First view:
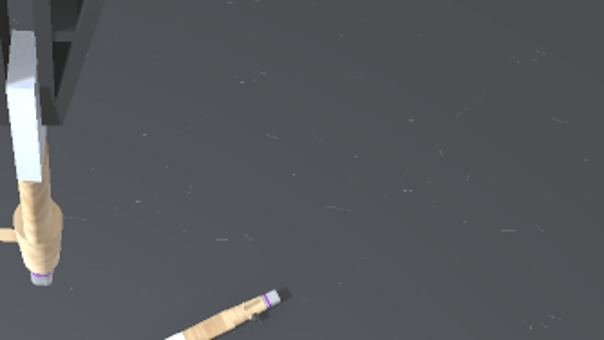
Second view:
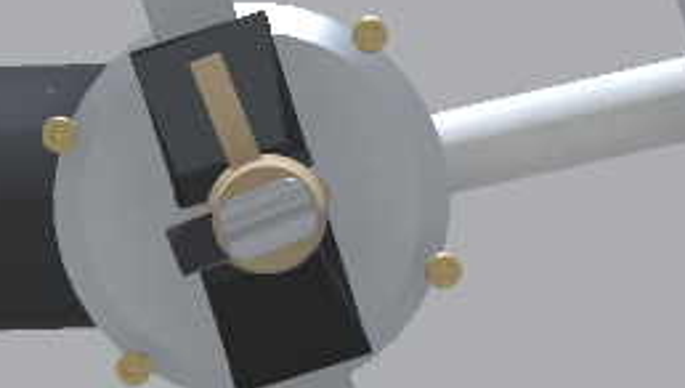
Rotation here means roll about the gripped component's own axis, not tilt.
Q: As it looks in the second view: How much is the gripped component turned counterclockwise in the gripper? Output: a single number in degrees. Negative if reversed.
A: 4
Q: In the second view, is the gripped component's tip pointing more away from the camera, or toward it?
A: toward
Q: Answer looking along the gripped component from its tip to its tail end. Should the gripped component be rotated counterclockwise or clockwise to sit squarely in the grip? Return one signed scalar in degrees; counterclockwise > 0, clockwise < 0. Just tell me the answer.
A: -4
